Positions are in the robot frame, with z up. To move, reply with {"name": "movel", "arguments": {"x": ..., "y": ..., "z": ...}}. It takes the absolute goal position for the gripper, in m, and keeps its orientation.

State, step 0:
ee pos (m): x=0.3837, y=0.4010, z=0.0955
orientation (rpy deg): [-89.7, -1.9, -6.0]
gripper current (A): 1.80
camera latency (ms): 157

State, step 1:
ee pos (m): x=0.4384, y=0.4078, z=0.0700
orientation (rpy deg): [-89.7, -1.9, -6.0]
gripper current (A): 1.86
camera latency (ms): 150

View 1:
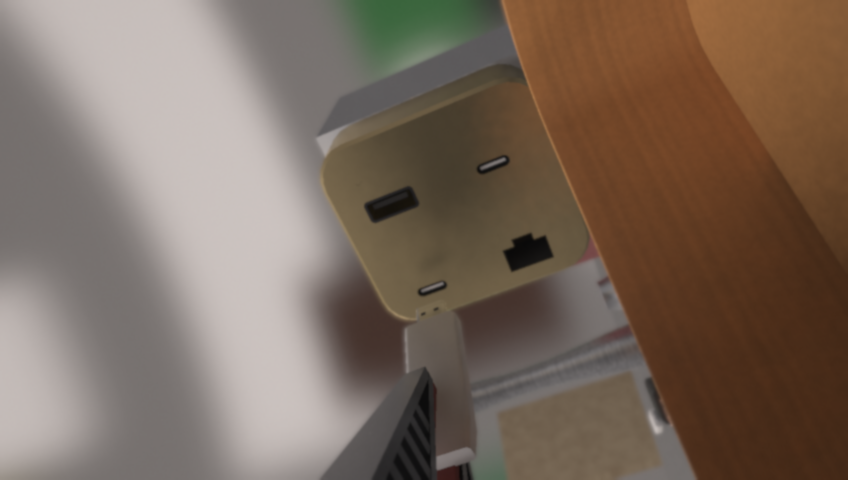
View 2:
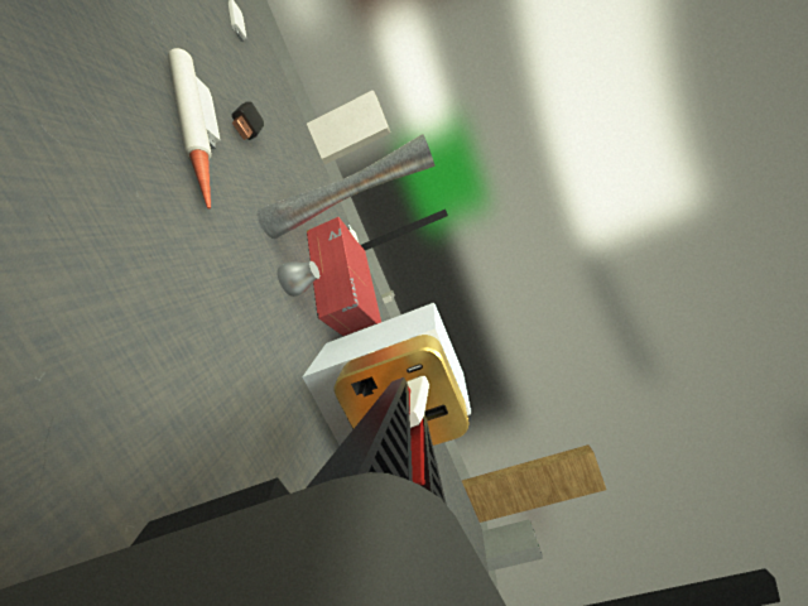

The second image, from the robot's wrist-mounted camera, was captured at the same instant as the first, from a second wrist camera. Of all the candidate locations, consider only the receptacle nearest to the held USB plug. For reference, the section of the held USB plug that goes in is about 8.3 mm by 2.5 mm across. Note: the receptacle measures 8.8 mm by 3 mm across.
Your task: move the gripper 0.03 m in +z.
{"name": "movel", "arguments": {"x": 0.4384, "y": 0.4078, "z": 0.1000}}

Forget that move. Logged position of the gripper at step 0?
x=0.3837, y=0.4010, z=0.0955
